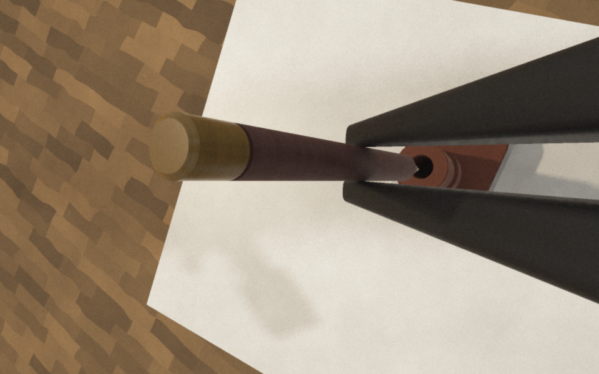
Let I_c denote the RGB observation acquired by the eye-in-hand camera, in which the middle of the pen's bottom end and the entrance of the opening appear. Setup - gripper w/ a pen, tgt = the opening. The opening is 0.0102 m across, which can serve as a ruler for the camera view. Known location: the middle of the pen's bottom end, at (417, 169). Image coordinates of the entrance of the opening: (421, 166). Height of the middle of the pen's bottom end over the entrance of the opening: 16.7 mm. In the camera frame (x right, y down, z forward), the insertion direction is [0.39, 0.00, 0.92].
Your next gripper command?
Tilt the pen's rear end 7° right, pivoting on its leading end. Move the pen 1 mm left and 2 mm toward the top of the picture. Then slide it straight in.
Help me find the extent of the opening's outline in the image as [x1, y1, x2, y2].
[409, 155, 433, 178]
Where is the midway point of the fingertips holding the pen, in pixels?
(350, 163)
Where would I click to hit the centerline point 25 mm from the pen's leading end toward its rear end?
(398, 167)
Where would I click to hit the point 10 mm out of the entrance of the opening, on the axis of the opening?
(417, 165)
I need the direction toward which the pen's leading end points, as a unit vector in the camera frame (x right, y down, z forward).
[0.49, -0.02, 0.87]
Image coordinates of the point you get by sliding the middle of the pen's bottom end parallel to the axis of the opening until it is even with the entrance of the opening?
(422, 171)
